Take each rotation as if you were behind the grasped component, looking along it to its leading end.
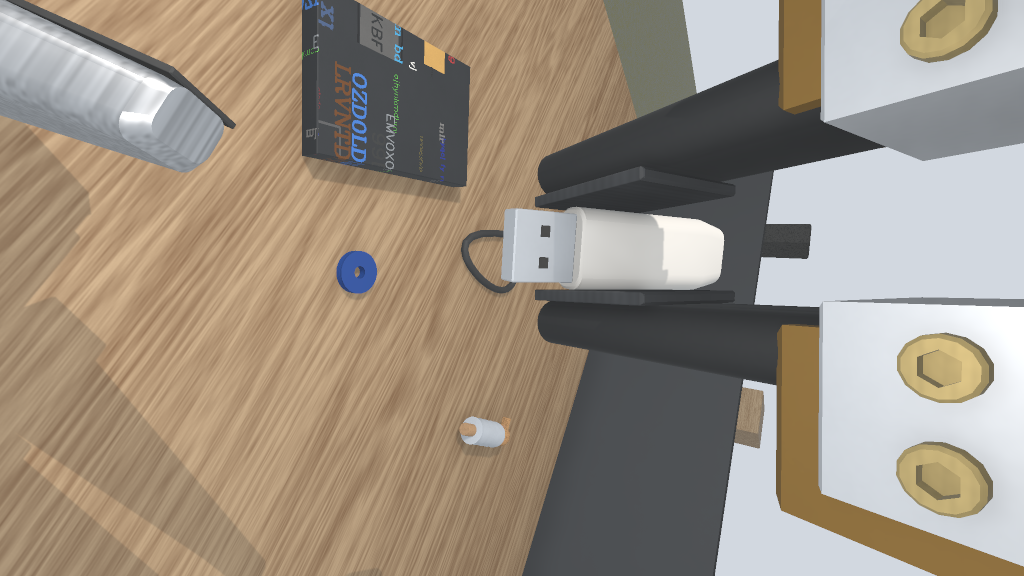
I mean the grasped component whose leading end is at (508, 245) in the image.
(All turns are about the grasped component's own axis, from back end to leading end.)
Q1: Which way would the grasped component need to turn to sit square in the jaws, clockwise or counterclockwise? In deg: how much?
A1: 6° clockwise
